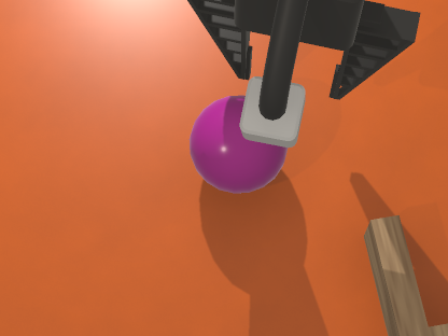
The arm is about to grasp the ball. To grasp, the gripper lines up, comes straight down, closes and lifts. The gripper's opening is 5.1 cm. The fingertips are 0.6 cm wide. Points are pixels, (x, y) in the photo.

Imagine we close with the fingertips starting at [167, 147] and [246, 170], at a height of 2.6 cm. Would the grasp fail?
Yes.
